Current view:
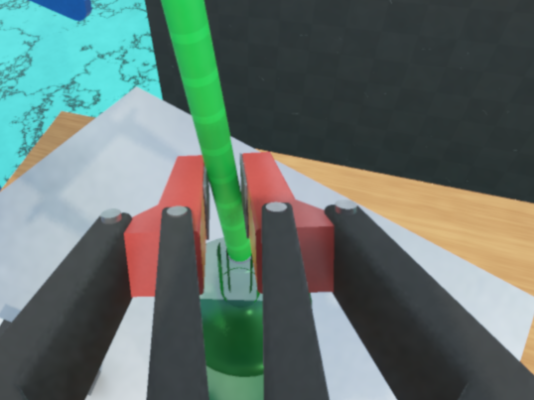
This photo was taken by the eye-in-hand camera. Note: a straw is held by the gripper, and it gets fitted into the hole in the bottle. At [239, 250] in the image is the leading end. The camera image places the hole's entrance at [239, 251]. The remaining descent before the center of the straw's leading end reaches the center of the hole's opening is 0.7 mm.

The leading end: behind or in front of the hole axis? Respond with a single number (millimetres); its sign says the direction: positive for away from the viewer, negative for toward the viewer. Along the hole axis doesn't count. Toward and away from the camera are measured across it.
0

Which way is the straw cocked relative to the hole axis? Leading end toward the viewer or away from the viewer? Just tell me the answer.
toward

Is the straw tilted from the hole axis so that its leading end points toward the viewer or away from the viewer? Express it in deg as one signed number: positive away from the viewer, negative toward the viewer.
-3

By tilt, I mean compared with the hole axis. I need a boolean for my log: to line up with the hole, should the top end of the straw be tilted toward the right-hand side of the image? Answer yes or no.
yes

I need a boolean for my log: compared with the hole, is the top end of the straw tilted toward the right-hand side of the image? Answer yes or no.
no

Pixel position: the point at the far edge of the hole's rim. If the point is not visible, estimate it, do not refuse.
[239, 239]

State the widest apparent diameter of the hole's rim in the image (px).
27

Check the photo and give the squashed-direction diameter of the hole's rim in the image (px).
25

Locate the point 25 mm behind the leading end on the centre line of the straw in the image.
[230, 210]

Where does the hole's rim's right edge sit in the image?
[253, 251]

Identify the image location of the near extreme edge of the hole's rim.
[239, 264]

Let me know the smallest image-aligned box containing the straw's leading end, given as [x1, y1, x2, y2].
[227, 239, 252, 261]

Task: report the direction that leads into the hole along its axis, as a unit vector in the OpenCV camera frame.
[0.09, 0.71, 0.70]

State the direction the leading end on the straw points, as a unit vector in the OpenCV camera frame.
[0.20, 0.73, 0.65]

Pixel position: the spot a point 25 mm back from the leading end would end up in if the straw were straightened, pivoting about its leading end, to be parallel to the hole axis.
[239, 213]

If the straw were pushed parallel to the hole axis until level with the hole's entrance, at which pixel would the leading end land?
[240, 251]

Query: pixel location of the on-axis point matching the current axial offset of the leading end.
[239, 250]
